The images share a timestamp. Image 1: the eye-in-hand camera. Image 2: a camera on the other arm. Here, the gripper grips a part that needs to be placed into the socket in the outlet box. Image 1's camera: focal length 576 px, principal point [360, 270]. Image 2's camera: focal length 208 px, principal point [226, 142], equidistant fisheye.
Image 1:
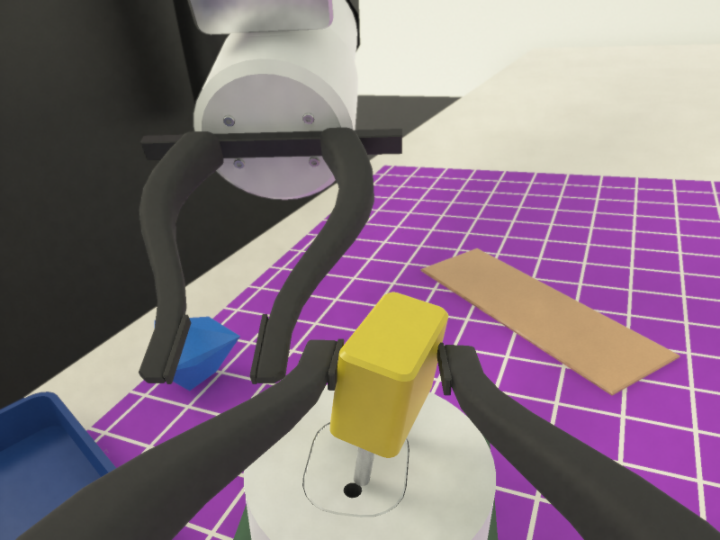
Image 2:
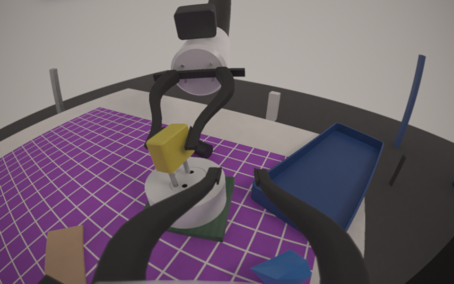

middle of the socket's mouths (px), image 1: [357, 462]
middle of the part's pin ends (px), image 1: [374, 456]
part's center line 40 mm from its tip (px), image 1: [395, 342]
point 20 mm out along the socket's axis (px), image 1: [357, 408]
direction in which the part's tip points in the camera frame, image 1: [-0.12, 0.86, 0.49]
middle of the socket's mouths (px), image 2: [188, 178]
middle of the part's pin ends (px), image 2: [182, 179]
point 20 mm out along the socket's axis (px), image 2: [184, 158]
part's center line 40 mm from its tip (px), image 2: [168, 137]
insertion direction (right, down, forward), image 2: [0.04, 0.88, 0.48]
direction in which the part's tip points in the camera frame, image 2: [0.16, 0.87, 0.46]
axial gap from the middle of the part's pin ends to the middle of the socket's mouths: 0.7 mm
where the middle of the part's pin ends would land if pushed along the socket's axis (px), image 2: [182, 179]
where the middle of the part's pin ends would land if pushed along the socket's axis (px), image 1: [374, 458]
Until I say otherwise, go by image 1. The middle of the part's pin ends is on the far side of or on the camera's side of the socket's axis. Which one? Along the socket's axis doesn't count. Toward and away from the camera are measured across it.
far side
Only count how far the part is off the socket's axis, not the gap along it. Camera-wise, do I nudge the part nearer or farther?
nearer
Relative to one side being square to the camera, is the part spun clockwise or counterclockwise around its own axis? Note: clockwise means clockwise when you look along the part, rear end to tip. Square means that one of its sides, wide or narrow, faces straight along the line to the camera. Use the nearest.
clockwise
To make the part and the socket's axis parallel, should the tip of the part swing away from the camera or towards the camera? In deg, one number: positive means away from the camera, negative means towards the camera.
0
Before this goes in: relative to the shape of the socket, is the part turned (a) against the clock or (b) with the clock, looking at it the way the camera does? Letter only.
b
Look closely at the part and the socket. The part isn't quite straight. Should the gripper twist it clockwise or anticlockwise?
anticlockwise
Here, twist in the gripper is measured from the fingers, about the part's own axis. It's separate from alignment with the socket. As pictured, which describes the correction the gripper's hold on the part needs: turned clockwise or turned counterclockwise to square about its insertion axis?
It needs to be turned counterclockwise.
